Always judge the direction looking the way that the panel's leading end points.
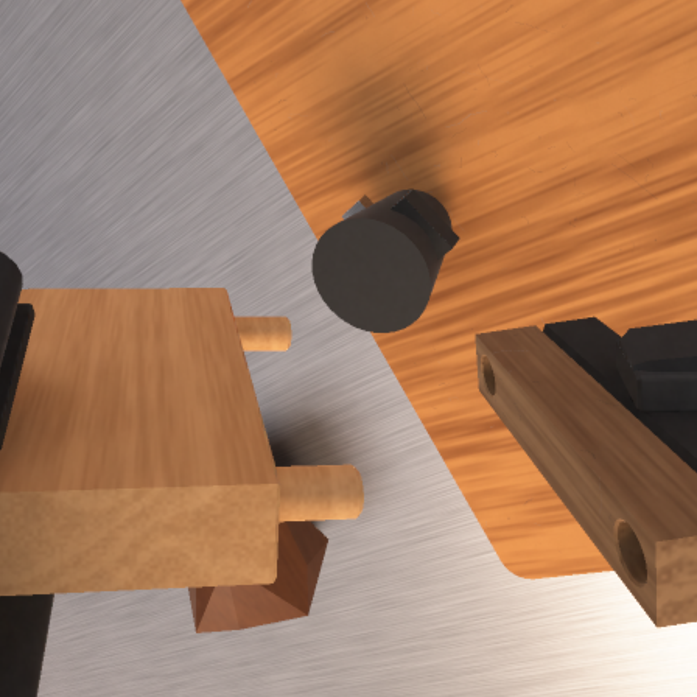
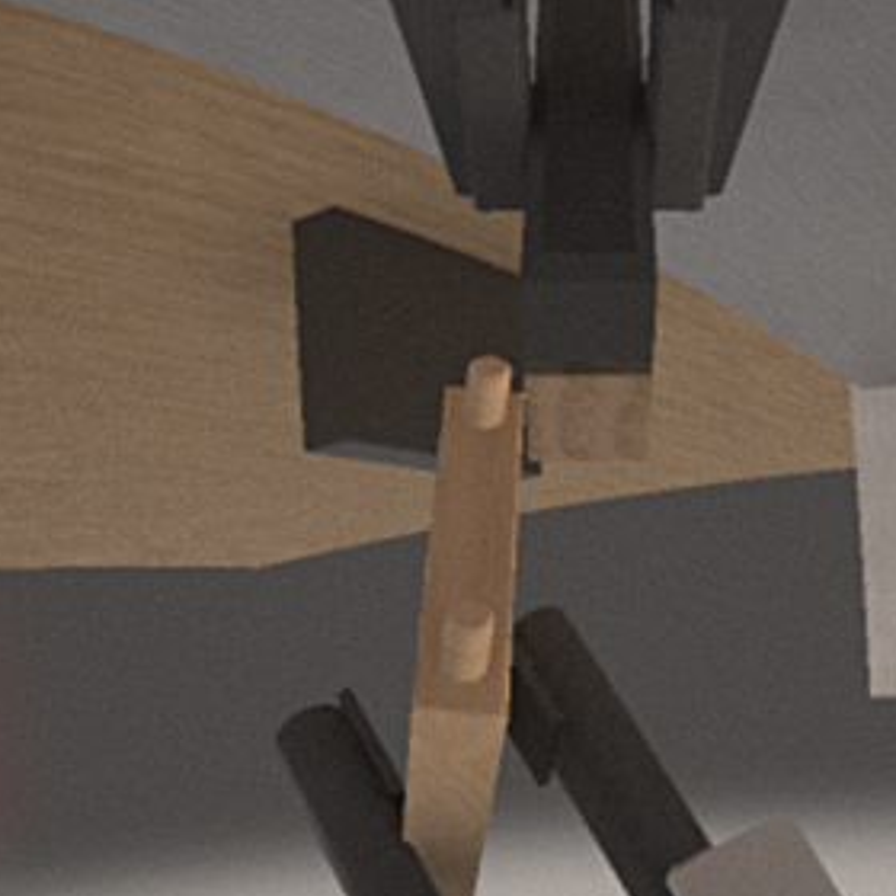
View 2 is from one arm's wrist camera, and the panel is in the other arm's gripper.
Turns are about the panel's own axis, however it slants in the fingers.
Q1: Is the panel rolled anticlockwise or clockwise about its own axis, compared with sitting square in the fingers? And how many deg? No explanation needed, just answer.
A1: Anticlockwise, 30 degrees
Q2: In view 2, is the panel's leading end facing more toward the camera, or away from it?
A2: Toward
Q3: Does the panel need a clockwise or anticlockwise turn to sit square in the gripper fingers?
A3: Clockwise
